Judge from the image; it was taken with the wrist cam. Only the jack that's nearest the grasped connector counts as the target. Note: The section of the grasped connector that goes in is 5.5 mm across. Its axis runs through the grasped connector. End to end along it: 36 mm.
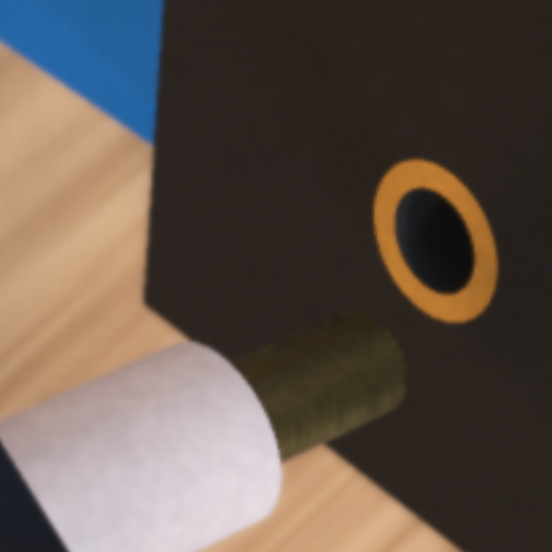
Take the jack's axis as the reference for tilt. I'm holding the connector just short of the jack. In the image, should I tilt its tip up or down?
Down
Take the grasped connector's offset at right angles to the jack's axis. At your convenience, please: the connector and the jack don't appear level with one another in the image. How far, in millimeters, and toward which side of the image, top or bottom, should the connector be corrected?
Toward the top, 4.5 mm
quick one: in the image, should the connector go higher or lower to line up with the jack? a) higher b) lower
a
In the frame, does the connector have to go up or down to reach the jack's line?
It has to go up in the frame.
